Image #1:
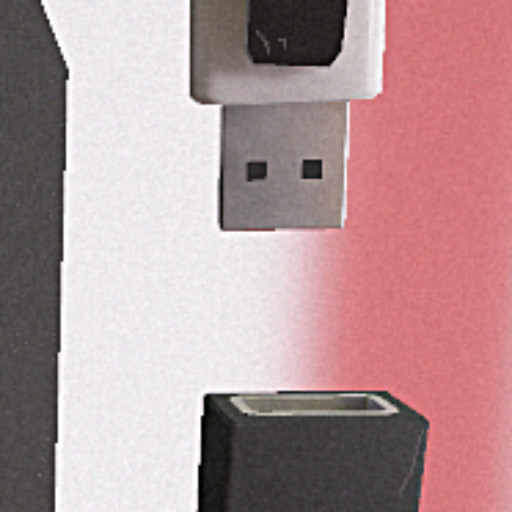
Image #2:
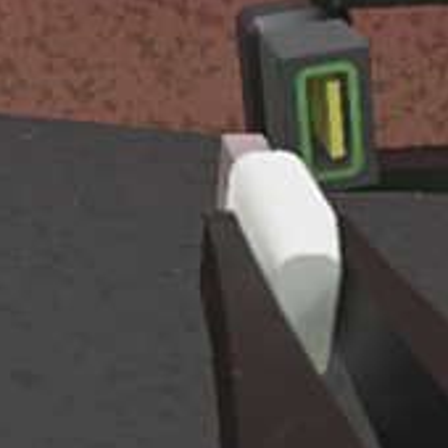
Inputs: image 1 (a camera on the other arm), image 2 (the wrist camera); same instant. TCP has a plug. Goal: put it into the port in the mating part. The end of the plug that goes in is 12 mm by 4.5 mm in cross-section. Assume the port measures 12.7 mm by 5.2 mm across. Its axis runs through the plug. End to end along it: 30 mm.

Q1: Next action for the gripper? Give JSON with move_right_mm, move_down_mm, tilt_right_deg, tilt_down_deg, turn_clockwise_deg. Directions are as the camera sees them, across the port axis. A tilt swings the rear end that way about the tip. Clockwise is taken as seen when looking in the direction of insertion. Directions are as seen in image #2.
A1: {"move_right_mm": 13.5, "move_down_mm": -2.5, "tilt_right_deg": -2, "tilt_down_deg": -3, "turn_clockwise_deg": -10}
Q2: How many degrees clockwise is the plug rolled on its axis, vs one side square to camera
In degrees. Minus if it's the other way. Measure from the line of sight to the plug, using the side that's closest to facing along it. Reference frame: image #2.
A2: 27.7
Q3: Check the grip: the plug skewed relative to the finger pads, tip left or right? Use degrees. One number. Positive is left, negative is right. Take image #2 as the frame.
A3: 2.1
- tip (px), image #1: [279, 227]
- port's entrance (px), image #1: [312, 404]
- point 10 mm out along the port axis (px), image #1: [322, 296]
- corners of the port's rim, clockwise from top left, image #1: [238, 398], [369, 397], [389, 411], [253, 412]
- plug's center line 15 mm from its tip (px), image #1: [284, 66]
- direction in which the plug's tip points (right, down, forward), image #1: [0.03, 0.93, 0.36]
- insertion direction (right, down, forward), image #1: [-0.02, 0.94, 0.33]
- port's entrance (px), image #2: [329, 122]
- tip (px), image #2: [237, 184]
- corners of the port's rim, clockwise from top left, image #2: [304, 76], [347, 69], [354, 167], [312, 174]
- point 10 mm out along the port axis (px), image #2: [350, 149]
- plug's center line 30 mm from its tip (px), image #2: [302, 318]
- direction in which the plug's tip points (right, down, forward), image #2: [-0.04, -0.41, 0.91]
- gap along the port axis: 14.5 mm
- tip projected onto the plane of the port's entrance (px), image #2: [217, 142]
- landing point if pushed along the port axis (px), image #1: [269, 371]
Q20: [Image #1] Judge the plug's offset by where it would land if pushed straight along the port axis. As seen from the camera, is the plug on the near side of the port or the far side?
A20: far
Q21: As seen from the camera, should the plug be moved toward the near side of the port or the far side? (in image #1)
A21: near
